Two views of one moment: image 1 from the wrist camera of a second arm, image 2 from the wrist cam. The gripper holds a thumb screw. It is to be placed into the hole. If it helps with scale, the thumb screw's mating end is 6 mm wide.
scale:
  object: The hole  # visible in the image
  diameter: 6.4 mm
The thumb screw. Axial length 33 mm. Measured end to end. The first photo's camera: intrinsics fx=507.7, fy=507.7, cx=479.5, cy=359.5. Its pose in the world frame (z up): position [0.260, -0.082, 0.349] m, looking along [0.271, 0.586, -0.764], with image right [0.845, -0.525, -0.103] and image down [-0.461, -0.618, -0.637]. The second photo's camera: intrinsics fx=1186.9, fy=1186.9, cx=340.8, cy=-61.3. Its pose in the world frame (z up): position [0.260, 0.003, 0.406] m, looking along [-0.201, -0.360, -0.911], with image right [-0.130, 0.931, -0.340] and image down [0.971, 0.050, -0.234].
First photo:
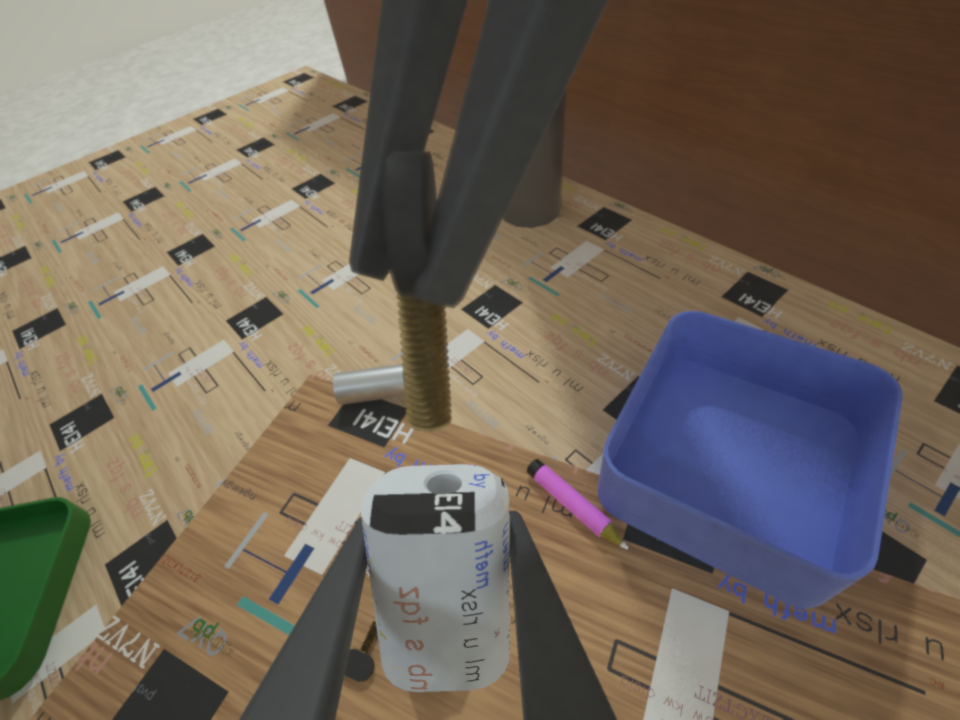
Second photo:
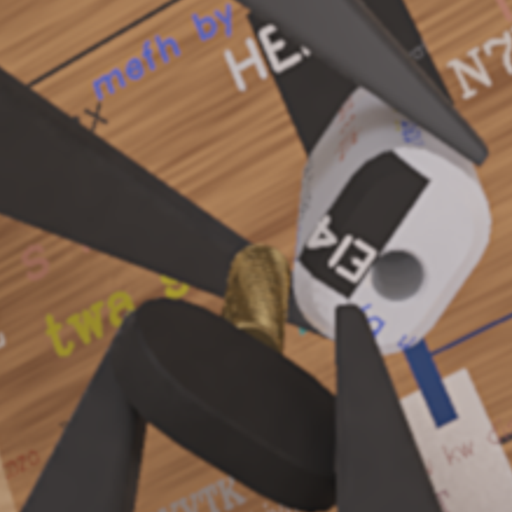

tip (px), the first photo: (429, 421)
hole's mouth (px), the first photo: (444, 481)
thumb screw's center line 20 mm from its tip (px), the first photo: (419, 270)
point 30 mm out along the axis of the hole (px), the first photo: (434, 322)
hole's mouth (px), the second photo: (397, 277)
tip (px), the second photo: (261, 271)
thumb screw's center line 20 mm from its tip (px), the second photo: (245, 366)
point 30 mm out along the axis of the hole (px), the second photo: (414, 404)
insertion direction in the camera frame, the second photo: [-0.01, -0.11, 0.99]
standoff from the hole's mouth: 21.9 mm
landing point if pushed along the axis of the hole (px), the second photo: (272, 199)
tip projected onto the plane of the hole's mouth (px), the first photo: (439, 551)

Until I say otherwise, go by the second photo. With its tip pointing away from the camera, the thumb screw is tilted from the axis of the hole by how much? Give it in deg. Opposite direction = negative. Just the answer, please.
-0.1

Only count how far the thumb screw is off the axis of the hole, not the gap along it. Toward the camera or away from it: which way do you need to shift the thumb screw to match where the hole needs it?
Away

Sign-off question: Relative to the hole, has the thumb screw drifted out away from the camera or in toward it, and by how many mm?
In toward the camera, 9.6 mm

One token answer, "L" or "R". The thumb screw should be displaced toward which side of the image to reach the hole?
R

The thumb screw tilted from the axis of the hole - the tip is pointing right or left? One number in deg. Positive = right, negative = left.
0.0
